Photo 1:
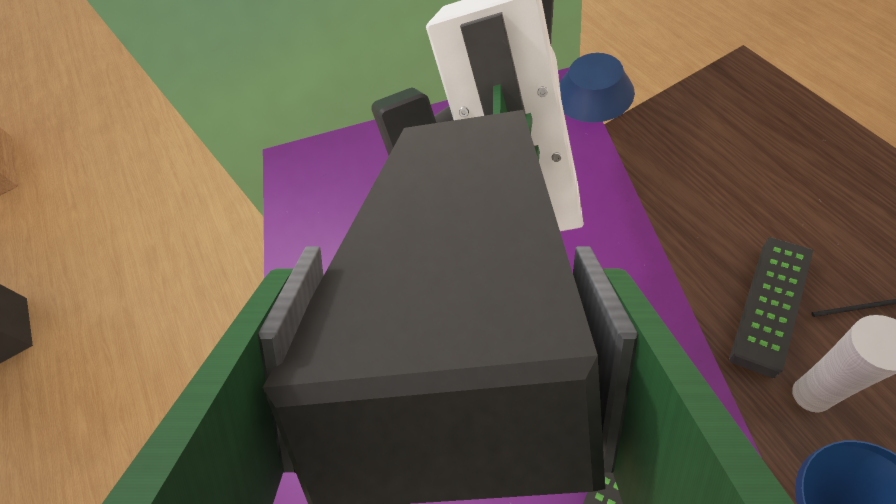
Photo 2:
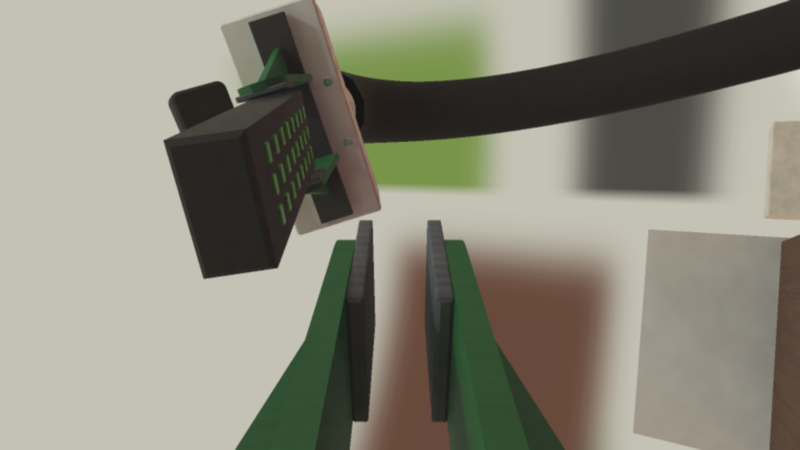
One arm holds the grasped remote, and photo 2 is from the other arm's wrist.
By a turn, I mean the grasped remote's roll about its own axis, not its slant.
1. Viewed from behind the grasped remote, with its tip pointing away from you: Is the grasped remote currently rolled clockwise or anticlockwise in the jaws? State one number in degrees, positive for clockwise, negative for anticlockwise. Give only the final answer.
-9.4
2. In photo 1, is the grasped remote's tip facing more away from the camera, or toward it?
Away
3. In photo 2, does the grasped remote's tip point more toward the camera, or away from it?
Toward
